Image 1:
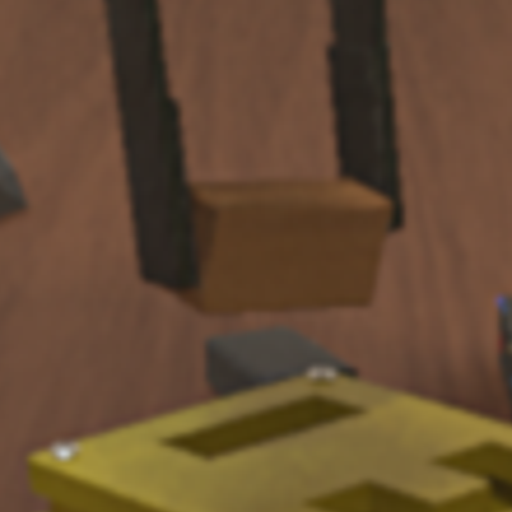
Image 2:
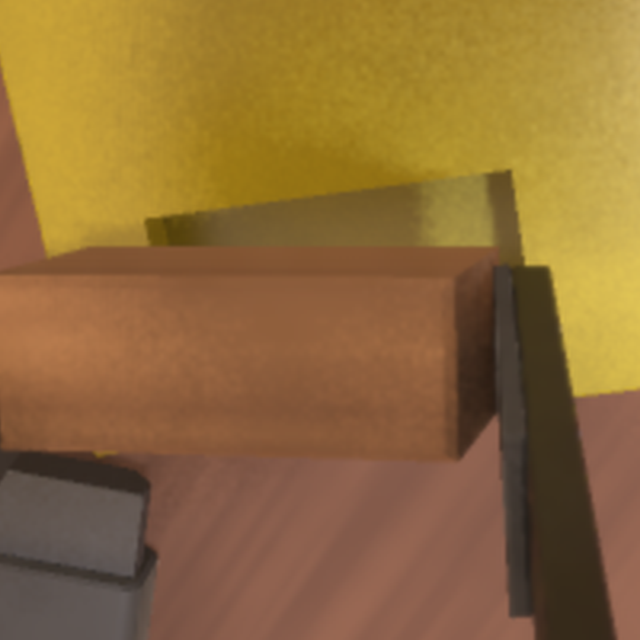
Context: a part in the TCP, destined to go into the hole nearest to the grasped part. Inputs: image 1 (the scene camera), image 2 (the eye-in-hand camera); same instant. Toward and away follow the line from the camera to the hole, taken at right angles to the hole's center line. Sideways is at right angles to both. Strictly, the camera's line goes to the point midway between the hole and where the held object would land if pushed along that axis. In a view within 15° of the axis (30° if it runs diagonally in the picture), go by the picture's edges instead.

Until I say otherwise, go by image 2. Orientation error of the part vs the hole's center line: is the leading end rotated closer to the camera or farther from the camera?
farther
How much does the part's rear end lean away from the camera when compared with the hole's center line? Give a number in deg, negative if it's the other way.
-3
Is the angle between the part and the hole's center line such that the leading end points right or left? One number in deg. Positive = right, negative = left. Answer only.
11
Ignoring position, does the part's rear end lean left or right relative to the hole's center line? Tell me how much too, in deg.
11° left
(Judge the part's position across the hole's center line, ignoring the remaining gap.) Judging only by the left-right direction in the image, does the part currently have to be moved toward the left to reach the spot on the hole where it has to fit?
No
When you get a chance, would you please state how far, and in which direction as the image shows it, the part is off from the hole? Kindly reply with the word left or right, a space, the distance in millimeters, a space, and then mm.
left 1.2 mm
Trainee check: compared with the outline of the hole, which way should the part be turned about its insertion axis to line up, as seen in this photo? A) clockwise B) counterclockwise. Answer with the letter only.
B
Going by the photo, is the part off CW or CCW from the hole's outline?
It's off 6° CW.
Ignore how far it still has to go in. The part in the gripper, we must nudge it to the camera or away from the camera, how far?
Away from the camera, 1.4 mm.
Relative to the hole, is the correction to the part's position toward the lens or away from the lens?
Away from the lens
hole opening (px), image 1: x=264, y=426
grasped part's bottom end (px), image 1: x=266, y=298
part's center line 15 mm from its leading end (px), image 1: x=279, y=227
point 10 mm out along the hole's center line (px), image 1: x=262, y=379
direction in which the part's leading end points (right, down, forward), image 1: [-0.15, 0.88, 0.45]
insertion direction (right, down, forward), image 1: [0.04, 0.91, 0.42]
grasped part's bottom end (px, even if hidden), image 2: x=296, y=322
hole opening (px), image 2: x=338, y=266
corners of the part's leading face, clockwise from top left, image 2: x=104, y=253, x=492, y=254, x=495, y=394, x=113, y=386
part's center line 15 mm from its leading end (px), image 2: x=243, y=351
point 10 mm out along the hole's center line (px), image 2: x=326, y=290
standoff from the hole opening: 27.5 mm
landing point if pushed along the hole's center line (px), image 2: x=335, y=251
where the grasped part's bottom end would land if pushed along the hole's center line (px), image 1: x=270, y=427
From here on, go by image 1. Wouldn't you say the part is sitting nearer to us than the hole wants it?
Yes
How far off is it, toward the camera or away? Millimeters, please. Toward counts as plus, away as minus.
+1.4 mm
